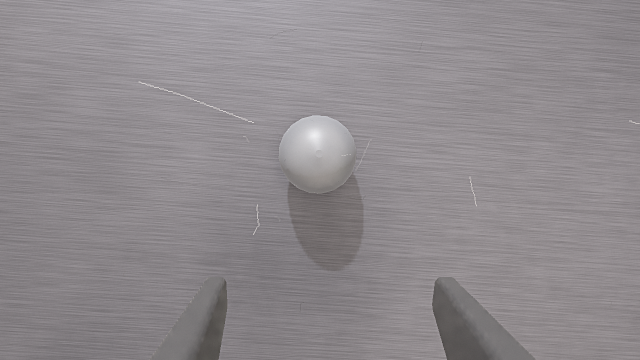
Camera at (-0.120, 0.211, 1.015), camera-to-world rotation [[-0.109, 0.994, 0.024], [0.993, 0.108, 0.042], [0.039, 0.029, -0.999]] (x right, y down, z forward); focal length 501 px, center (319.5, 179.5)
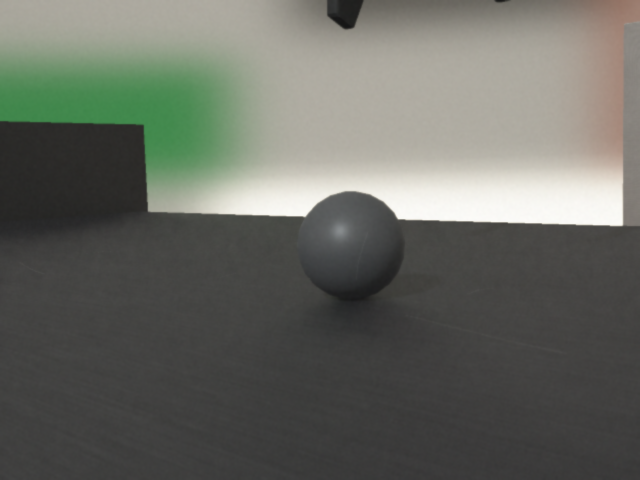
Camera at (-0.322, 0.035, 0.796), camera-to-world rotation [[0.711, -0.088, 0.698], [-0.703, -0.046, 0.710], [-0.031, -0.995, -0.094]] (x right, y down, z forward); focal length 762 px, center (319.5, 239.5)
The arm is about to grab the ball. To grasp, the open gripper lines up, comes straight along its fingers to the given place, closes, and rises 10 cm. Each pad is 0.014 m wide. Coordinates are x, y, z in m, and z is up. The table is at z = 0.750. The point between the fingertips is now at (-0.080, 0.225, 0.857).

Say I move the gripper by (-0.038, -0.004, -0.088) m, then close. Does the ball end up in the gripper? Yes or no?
Yes
